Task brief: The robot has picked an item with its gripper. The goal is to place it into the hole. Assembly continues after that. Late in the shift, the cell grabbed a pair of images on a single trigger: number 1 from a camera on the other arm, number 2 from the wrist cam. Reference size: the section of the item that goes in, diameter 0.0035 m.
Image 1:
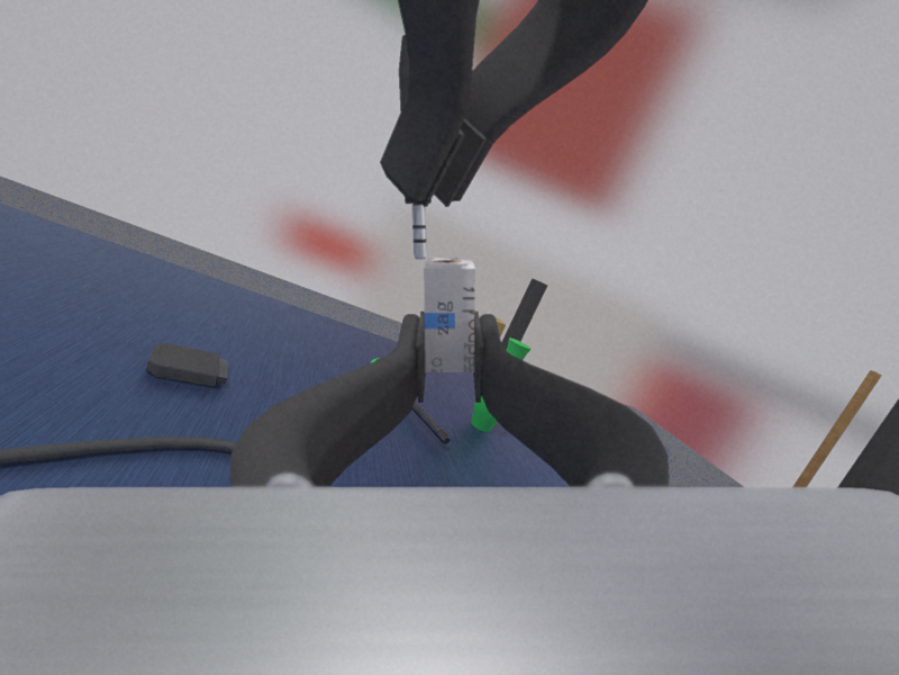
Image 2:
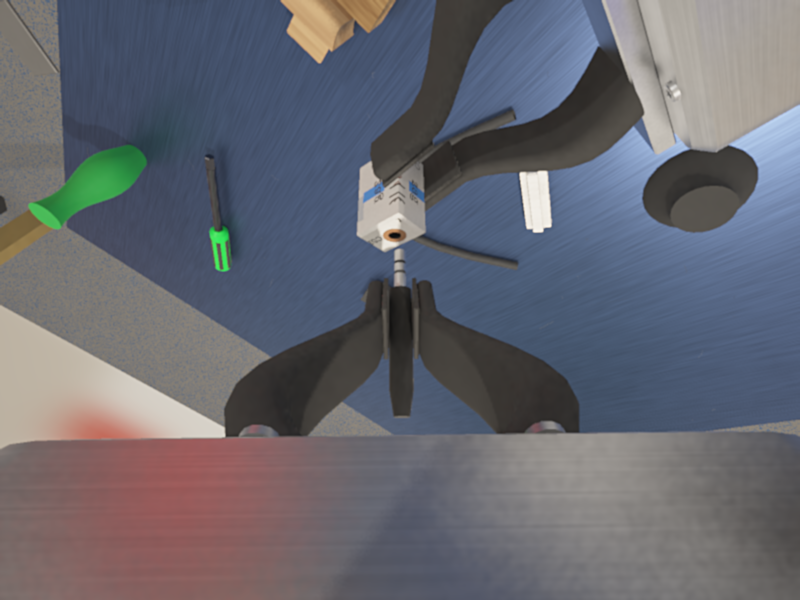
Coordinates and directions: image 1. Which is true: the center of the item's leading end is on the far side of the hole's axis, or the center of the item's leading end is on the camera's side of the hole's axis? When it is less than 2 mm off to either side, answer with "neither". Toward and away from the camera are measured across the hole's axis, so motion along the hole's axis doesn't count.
far side
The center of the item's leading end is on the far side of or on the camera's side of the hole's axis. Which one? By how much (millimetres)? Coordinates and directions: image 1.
4.4 mm to the far side
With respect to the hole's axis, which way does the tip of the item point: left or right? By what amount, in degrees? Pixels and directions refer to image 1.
1 degree right
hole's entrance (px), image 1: (447, 261)
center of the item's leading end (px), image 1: (420, 258)
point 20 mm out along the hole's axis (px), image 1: (447, 178)
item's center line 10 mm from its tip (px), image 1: (419, 219)
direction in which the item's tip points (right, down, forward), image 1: [0.03, 0.96, 0.26]
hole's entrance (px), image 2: (394, 235)
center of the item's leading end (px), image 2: (399, 250)
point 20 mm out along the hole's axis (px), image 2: (394, 295)
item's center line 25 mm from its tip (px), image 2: (400, 324)
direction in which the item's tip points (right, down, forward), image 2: [-0.01, -0.92, 0.40]
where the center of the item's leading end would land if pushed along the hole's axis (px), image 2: (399, 250)
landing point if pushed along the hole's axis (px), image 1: (420, 259)
